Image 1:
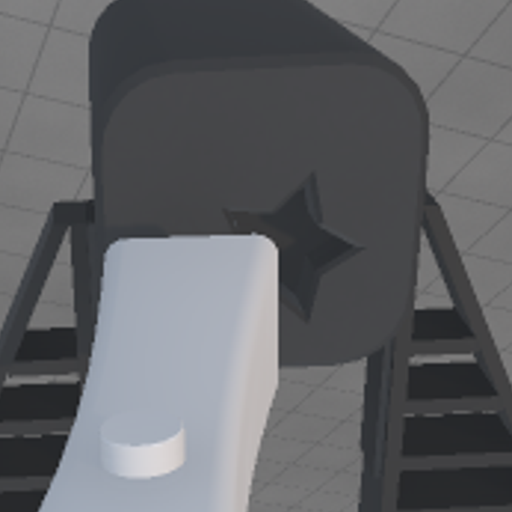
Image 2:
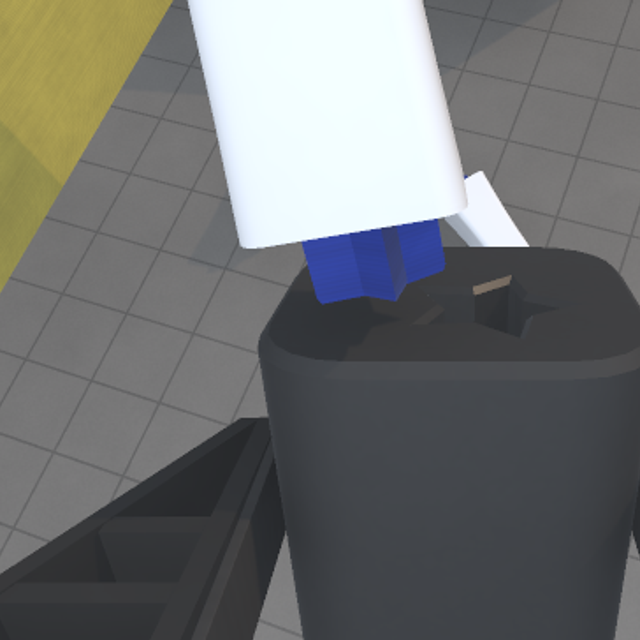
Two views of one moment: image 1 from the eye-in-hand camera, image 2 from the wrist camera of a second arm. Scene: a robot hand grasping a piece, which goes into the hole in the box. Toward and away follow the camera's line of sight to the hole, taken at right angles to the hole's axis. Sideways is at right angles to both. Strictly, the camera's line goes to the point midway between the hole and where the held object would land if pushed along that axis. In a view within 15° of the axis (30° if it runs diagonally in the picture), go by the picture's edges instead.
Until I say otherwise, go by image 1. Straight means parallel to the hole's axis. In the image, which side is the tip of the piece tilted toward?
Right

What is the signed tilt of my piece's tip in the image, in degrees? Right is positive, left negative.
8.9°

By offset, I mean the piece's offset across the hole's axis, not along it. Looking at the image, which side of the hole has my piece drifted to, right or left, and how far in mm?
Left, 8.4 mm

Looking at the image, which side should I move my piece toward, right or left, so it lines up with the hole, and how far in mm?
Right, 8.4 mm
